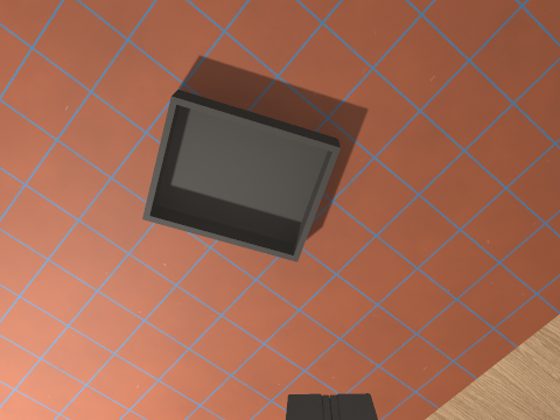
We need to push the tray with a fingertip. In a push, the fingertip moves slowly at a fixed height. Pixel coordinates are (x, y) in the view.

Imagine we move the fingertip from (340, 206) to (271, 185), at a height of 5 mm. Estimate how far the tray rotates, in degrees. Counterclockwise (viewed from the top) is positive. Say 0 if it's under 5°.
0
